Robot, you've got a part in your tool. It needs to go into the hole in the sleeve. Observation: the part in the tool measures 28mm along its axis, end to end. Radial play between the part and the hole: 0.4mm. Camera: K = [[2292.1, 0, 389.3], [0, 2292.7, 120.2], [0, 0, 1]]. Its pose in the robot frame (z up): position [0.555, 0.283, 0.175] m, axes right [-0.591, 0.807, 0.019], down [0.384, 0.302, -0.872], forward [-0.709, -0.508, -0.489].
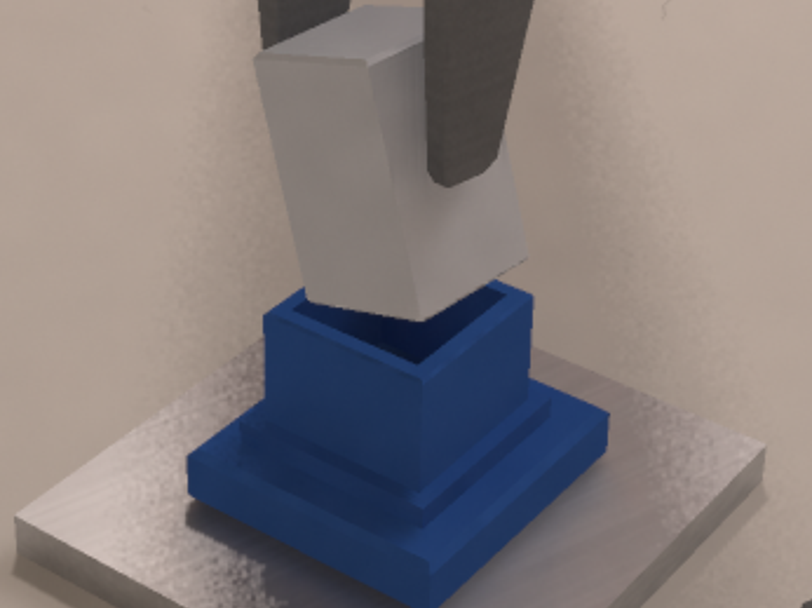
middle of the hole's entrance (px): (399, 302)
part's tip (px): (419, 283)
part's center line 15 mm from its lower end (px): (390, 148)
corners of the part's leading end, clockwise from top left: (315, 303), (415, 247), (522, 262), (422, 322)
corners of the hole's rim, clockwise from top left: (291, 309), (383, 244), (507, 294), (417, 365)
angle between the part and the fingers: 18 deg
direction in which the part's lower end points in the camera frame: [0.20, 0.94, 0.28]
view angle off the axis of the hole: 56 deg
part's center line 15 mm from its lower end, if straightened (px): (422, 158)
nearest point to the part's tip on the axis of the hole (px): (402, 199)
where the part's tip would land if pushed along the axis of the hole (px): (415, 389)
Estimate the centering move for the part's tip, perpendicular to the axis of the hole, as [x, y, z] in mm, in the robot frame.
[-12.5, -11.2, 0.0]
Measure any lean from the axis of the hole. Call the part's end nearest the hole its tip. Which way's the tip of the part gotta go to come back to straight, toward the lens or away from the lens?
Away
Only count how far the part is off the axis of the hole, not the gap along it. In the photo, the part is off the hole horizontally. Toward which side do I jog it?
The left side
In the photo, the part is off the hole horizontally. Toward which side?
The right side
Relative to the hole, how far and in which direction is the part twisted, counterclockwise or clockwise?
It's twisted 7° clockwise.
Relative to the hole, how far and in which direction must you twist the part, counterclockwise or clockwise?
Twist it 7° counterclockwise.
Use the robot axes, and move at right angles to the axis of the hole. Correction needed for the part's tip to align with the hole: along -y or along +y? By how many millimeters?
11.2 mm -y
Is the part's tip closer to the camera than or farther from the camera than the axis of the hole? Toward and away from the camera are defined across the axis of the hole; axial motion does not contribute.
closer
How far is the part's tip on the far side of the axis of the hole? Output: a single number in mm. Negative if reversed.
-16.7
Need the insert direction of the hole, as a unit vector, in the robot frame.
[0.00, 0.00, -1.00]
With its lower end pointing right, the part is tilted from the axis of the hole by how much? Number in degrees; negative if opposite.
+13
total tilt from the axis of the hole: 18 deg
